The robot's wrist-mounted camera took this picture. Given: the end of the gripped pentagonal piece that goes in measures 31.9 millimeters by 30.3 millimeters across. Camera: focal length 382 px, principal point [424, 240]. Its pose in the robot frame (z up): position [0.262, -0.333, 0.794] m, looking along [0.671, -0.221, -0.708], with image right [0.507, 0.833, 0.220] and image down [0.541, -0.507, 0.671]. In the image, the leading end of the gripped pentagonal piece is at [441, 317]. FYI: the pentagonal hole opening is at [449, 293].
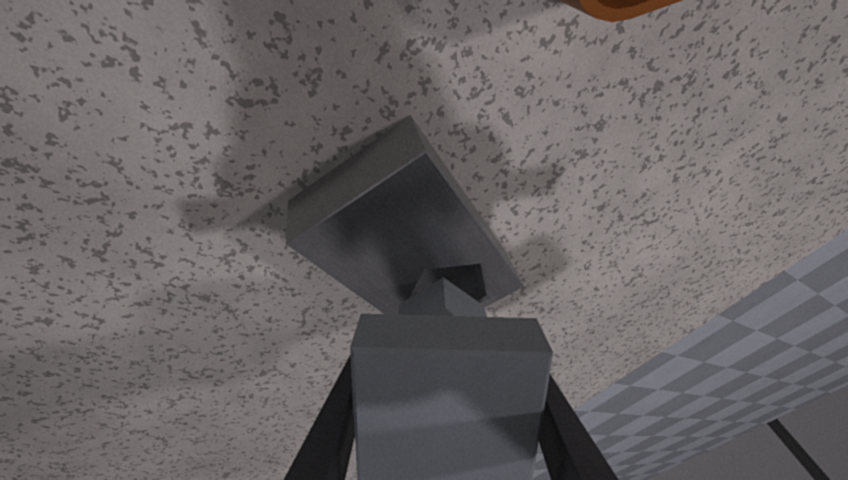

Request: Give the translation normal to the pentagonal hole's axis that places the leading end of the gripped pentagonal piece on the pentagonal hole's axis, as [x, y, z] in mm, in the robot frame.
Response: [-0.1, 5.9, 0.0]

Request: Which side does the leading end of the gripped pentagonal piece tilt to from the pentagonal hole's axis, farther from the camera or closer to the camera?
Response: Farther

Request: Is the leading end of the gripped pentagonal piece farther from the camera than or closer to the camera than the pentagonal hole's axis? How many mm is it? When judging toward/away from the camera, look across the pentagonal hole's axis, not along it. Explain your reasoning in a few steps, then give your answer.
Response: Leading end at [441, 317], pentagonal hole at [449, 293]
Gap along the axis ≈ 7.8 mm
Pushed straight in, it lands at [436, 301]
Its miss has a component of 2.9 px farther from the camera
Scale that way ≈ 1.51 px/mm
Offset = 2.9 / 1.51 = 1.9 mm
=> Farther, 1.9 mm

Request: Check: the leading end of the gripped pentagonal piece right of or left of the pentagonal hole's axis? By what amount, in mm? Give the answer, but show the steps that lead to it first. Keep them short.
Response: Leading end at [441, 317], pentagonal hole at [449, 293]
Gap along the axis ≈ 7.8 mm
Pushed straight in, it lands at [436, 301]
Its miss has a component of 14.2 px left
Scale that way ≈ 2.54 px/mm
Offset = 14.2 / 2.54 = 5.6 mm
=> Left, 5.6 mm

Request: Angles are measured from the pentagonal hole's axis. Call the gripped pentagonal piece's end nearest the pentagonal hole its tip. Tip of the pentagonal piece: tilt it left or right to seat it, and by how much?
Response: Left by 7°

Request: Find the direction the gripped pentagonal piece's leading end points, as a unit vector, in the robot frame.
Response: [0.45, -0.02, -0.89]

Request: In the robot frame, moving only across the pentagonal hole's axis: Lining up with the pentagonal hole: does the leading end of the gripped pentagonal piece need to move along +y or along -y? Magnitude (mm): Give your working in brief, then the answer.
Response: Move right ≈ 5.6 mm, along [0.31, 0.95, 0.00]
Move farther from the camera ≈ -1.9 mm, along [0.95, -0.31, 0.00]
y: 5.6 × 0.95 + -1.9 × -0.31 = 5.9 mm
=> +y, 5.9 mm
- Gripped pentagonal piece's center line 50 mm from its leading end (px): [446, 420]
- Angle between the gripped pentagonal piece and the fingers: 0°
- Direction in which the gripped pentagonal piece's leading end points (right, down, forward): [0.02, -0.34, 0.94]
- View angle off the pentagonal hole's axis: 54°
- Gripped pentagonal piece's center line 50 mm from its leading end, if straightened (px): [485, 458]
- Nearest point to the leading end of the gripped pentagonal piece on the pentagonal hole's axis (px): [454, 309]
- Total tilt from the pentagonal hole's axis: 27°
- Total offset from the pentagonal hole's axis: 5.9 mm
